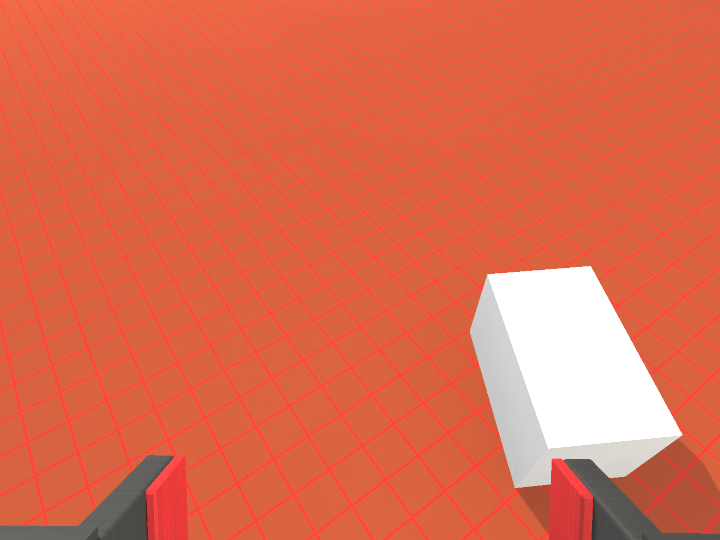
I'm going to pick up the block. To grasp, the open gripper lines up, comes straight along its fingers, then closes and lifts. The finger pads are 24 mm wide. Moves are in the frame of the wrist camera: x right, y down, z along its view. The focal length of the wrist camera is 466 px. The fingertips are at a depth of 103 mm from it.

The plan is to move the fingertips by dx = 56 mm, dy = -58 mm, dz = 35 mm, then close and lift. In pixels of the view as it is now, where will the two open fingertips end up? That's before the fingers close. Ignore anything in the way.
(418, 250) and (689, 251)

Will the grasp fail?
Yes

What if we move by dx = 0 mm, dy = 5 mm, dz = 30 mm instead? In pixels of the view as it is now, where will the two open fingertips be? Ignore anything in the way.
(227, 470) and (505, 473)
